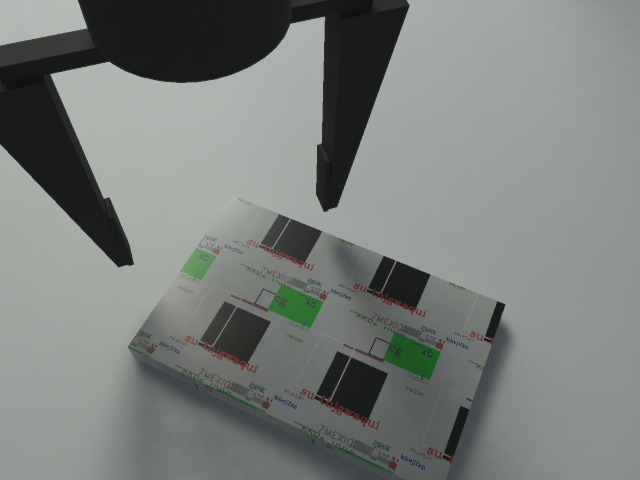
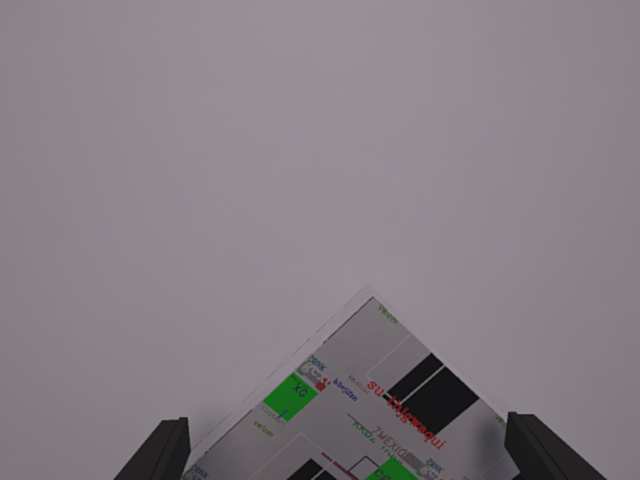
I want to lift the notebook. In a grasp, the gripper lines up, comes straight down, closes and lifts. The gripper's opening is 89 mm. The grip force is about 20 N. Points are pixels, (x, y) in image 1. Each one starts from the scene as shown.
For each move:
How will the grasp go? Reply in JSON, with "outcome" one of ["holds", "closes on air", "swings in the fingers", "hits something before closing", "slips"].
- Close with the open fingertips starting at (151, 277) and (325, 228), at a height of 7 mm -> {"outcome": "slips"}
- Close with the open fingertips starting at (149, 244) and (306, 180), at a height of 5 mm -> {"outcome": "slips"}
